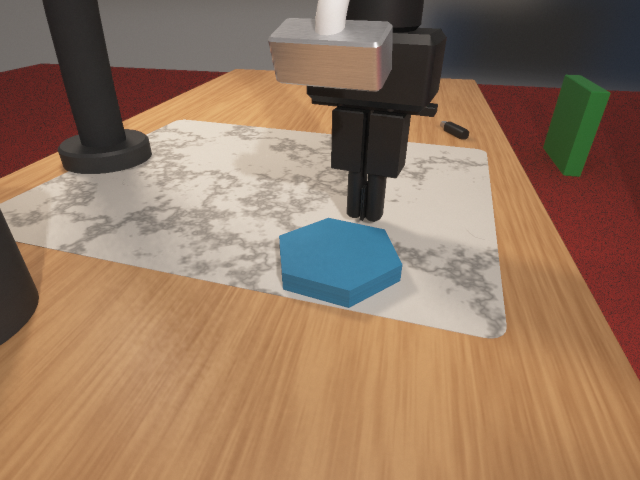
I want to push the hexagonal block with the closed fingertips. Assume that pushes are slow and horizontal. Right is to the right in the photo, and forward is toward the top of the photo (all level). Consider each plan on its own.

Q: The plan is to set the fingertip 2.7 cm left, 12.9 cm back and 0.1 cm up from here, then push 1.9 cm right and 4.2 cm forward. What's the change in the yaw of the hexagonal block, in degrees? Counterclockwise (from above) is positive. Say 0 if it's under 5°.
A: 18

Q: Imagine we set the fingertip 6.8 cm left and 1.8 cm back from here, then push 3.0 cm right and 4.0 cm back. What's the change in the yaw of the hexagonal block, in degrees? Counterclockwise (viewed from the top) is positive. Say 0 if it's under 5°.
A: 12

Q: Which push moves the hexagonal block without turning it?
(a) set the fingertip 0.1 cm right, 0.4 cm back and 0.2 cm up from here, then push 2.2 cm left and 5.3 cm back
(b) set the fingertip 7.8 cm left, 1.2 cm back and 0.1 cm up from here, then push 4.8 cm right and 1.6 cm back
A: (a)

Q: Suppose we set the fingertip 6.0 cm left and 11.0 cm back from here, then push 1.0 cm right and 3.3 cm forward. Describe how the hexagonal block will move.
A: It slides, and turns clockwise by about 10° (seen from above).

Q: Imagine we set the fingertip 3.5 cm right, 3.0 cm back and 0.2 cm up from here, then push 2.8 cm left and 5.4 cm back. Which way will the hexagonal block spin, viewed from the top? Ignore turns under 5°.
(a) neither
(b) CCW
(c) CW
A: c

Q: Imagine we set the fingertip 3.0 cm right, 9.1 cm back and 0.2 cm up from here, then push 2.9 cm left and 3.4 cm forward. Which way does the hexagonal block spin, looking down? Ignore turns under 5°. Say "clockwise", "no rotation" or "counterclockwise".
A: counterclockwise

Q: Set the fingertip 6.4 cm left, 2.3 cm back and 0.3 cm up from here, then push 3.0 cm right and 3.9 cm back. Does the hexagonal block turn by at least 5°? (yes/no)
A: yes

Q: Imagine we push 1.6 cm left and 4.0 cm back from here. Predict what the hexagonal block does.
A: It slides along with almost no turn.

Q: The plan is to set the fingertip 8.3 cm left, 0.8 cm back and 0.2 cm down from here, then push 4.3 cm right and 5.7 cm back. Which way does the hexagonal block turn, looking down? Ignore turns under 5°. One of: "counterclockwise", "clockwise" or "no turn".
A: counterclockwise

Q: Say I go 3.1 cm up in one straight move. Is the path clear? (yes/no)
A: yes

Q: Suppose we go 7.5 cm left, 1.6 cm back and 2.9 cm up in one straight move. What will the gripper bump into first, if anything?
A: Nothing
